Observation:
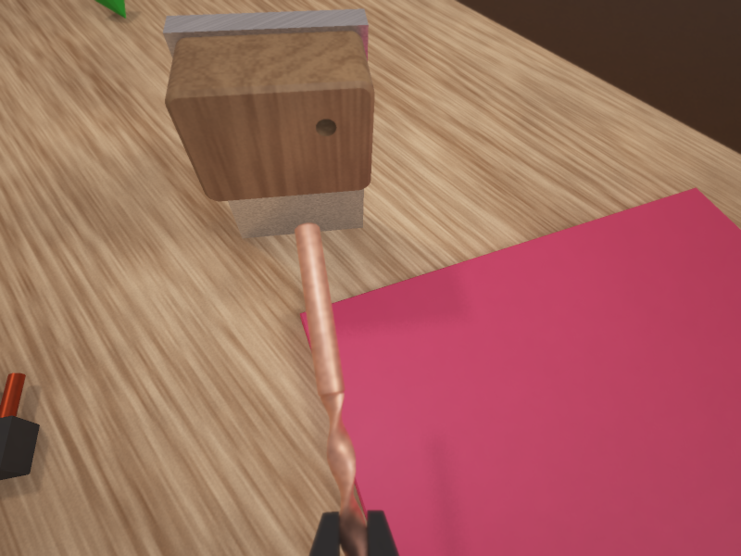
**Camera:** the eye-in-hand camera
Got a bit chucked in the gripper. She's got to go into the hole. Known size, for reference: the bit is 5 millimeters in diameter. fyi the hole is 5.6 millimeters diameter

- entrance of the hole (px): (326, 127)
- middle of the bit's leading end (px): (306, 226)
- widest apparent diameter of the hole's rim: 21 px
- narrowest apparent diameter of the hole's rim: 17 px
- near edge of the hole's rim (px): (325, 118)
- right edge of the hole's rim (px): (336, 127)
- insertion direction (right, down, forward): [-0.14, -0.85, 0.51]
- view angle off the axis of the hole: 38 deg
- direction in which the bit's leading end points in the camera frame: [-0.18, -0.95, 0.24]
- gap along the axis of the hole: 3.95 cm
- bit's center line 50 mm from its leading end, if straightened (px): (327, 508)
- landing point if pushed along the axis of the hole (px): (297, 104)

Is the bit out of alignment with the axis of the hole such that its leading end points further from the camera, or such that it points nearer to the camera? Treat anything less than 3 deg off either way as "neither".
nearer

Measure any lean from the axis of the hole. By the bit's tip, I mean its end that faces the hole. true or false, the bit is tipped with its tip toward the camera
true

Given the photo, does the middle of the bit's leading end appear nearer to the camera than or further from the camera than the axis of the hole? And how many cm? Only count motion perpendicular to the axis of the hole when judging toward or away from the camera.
nearer, 0.77 cm

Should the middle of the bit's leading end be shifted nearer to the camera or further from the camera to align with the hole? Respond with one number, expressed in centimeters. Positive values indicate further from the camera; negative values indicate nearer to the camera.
0.77

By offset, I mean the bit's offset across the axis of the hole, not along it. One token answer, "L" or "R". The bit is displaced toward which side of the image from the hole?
L

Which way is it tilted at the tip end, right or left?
left

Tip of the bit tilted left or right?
Left
